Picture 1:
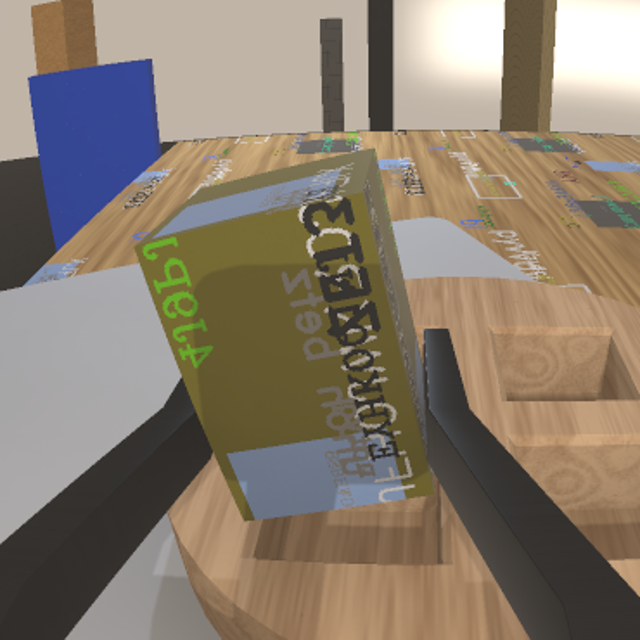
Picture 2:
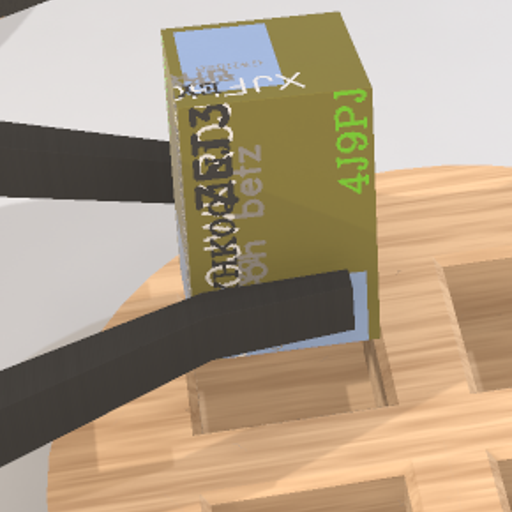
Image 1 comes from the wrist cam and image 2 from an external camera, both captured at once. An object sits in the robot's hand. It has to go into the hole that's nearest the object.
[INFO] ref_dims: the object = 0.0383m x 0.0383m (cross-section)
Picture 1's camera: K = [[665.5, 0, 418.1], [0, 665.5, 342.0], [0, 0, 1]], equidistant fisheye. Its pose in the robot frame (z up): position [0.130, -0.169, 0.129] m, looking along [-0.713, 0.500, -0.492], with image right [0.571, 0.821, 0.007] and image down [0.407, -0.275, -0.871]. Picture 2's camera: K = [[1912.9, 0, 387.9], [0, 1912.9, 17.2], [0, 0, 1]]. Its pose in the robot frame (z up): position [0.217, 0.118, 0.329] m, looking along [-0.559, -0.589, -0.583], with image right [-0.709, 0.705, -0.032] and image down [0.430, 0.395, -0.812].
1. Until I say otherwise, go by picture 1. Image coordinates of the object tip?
(343, 451)
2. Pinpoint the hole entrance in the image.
(353, 491)
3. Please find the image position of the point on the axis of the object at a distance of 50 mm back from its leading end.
(278, 232)
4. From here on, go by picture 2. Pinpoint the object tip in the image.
(276, 301)
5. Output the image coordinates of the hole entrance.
(283, 346)
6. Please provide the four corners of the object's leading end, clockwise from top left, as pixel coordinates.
(179, 267), (348, 246), (380, 338), (196, 362)
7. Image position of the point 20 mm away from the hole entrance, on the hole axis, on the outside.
(277, 279)
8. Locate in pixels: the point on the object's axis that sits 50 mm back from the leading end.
(264, 93)
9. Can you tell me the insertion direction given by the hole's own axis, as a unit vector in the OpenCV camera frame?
[0.03, 0.81, 0.58]
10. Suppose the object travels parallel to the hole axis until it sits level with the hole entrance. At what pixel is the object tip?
(280, 342)
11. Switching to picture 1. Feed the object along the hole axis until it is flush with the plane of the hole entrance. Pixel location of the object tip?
(347, 493)
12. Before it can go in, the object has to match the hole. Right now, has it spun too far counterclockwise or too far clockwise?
counterclockwise
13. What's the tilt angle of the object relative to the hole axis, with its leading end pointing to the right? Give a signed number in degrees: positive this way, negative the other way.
11
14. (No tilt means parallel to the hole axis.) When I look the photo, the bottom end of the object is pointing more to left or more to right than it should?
right
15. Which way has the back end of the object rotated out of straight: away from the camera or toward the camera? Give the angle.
Away from the camera, 4°
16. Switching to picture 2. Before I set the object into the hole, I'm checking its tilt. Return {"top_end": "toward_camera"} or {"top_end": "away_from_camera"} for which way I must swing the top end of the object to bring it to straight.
{"top_end": "toward_camera"}
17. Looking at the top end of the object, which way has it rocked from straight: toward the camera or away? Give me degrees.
Away from the camera, 12°
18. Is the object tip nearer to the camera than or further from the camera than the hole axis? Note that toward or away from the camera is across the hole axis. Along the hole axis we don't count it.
Further
